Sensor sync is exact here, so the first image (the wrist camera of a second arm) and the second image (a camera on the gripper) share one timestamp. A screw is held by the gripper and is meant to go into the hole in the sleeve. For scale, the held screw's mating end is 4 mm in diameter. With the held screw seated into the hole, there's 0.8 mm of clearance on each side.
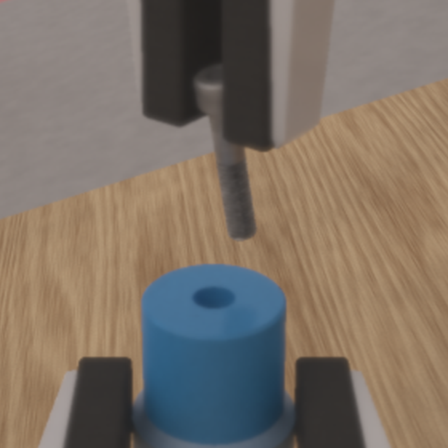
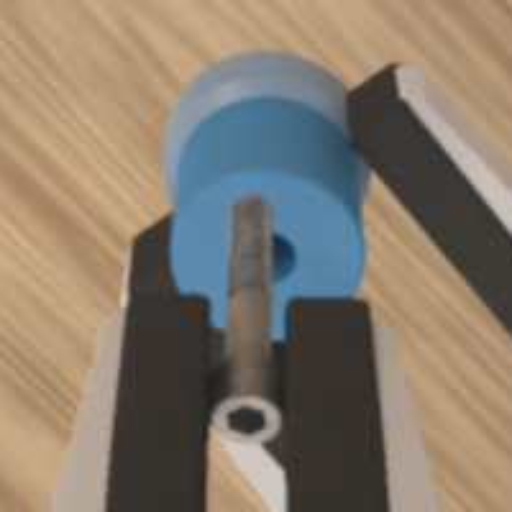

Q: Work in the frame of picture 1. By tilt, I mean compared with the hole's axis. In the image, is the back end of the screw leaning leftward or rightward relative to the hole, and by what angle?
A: Leftward, 8°
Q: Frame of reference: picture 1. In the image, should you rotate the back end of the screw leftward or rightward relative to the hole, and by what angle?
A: Rightward, 8°
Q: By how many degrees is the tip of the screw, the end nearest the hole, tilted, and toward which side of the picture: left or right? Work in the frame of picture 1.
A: 8° to the right
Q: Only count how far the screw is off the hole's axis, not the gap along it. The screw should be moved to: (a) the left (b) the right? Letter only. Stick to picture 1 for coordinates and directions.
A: a
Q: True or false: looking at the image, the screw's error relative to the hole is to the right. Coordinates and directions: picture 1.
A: True
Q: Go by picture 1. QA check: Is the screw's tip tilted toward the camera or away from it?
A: The tip is tilted 9° away from the camera.
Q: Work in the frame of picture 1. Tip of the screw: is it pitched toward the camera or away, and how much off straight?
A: Away, 9°
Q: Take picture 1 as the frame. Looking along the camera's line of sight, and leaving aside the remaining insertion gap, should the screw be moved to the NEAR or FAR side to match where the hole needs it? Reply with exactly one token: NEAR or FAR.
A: NEAR
